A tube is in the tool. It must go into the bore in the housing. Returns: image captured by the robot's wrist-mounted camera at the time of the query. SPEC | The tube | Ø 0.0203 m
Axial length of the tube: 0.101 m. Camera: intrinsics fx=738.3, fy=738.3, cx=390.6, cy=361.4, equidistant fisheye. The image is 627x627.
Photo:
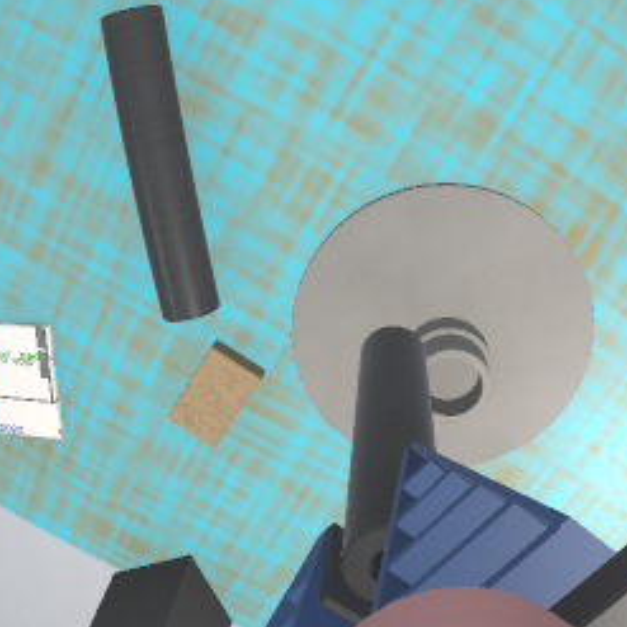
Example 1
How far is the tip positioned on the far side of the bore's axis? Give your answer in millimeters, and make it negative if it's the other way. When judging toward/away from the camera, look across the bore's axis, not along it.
-13

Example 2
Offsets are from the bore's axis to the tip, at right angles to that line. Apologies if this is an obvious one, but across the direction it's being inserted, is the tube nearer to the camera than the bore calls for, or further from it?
nearer

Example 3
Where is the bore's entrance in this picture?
(451, 387)

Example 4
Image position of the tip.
(393, 356)

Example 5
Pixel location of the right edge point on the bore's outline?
(482, 384)

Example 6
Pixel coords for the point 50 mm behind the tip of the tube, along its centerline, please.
(393, 436)

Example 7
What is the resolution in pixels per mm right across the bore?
3.1

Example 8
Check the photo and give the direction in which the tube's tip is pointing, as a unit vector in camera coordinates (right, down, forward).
[0.00, -0.40, 0.92]

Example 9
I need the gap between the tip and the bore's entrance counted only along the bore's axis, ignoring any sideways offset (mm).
2 mm

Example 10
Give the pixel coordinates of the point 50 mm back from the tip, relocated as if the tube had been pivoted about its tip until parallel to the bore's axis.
(393, 436)

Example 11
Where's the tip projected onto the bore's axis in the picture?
(451, 390)

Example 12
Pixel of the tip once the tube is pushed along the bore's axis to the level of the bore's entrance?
(393, 354)
